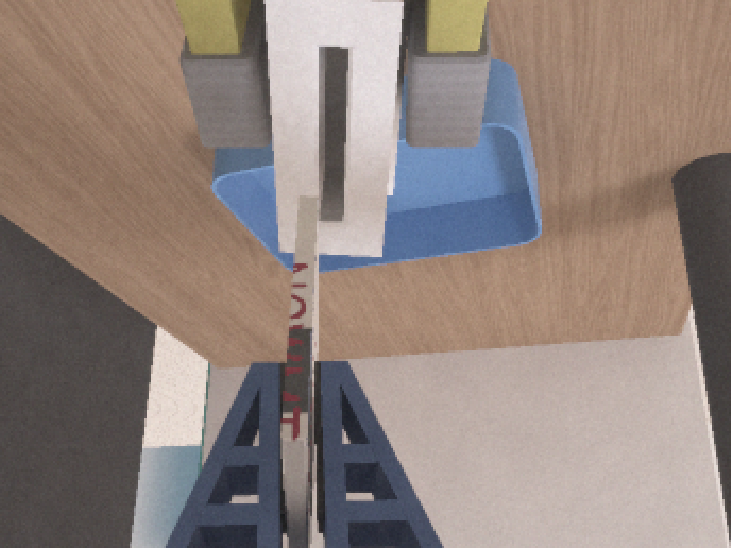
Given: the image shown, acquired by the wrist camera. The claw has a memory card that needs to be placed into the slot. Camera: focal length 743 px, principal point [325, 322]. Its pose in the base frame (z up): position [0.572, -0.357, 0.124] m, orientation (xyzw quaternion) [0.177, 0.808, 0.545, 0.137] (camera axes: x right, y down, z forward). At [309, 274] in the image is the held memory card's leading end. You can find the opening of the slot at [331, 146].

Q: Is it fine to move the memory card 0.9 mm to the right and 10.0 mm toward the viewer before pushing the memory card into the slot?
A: No. Tilt the memory card's back end 2° to the left and 2° away from the viewer, pivoting on its leading end. Then make that move, and slide it straight in.

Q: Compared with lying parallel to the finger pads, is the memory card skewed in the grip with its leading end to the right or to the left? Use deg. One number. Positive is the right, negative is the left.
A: 3

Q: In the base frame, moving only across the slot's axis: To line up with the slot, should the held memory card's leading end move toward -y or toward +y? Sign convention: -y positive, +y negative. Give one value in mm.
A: 7.7

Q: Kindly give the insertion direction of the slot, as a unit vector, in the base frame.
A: [0.11, 0.32, -0.94]

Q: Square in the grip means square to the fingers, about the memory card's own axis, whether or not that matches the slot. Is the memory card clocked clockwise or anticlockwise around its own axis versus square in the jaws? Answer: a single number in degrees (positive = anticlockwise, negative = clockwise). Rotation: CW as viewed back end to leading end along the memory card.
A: 0

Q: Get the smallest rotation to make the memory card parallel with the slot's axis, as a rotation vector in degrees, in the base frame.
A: [-1, 3, 1]
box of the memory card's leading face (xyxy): [299, 194, 318, 341]
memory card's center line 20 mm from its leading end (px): [302, 408]
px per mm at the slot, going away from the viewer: 6.9
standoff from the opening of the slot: 12.5 mm
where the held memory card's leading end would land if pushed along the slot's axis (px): [317, 208]
